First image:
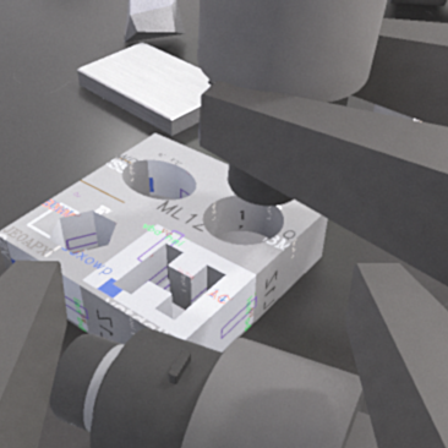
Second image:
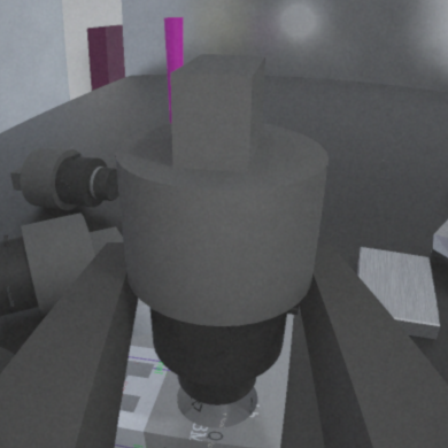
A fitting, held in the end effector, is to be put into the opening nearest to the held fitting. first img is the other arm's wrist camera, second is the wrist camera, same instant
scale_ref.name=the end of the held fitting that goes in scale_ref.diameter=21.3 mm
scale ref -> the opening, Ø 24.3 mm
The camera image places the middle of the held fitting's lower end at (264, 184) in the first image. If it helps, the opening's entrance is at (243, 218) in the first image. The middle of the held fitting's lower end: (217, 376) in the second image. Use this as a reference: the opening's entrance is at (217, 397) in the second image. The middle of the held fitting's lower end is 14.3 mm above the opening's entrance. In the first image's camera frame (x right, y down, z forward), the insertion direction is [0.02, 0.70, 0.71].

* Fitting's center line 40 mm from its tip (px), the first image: (285, 43)
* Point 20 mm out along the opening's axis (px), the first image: (246, 161)
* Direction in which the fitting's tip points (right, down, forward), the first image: [-0.04, 0.70, 0.72]
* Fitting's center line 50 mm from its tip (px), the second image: (221, 207)
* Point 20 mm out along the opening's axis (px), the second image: (216, 346)
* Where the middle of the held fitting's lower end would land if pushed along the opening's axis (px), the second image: (217, 412)
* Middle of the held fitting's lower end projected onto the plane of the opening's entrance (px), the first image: (261, 224)
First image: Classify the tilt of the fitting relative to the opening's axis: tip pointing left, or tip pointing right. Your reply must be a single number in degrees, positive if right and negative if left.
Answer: -3
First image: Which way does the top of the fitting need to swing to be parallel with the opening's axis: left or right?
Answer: Left
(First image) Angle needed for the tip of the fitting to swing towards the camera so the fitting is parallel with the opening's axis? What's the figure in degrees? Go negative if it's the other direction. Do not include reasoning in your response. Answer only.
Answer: 0
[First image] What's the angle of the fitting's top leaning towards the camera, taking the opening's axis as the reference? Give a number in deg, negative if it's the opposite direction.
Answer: 0
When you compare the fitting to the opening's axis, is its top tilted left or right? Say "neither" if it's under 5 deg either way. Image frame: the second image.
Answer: neither
